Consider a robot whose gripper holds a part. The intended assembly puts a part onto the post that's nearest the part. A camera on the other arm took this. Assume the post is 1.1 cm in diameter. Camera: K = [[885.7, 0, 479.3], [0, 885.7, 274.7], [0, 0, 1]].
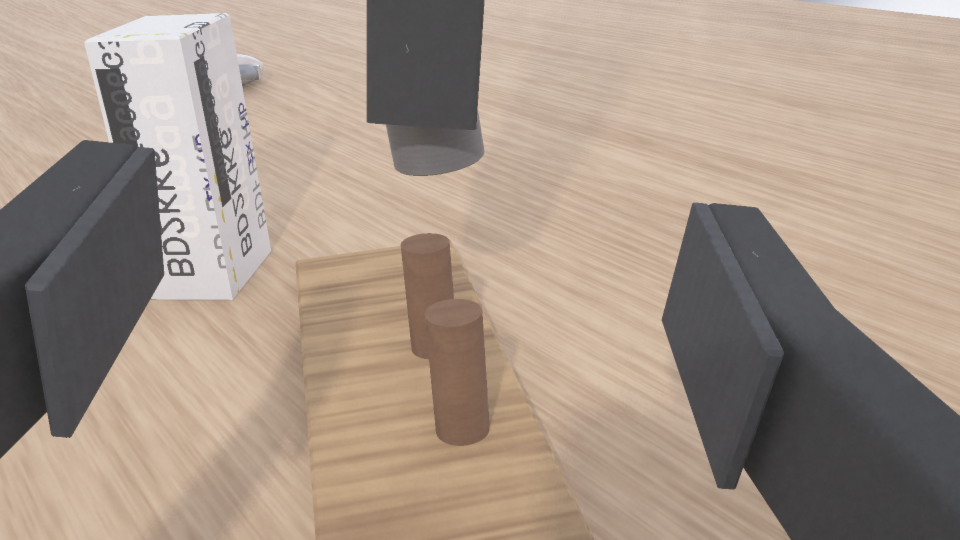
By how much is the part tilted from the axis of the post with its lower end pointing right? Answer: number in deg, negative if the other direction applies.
5
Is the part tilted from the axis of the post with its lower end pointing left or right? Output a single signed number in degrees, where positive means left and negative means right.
-5
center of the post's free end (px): [425, 243]
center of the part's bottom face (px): [439, 159]
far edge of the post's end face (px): [424, 233]
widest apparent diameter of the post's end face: 49 px
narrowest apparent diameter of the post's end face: 20 px
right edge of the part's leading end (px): [484, 152]
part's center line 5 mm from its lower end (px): [435, 137]
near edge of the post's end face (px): [425, 253]
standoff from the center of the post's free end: 19.5 mm
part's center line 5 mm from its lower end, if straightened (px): [437, 137]
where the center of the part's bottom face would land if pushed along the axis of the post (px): [446, 242]
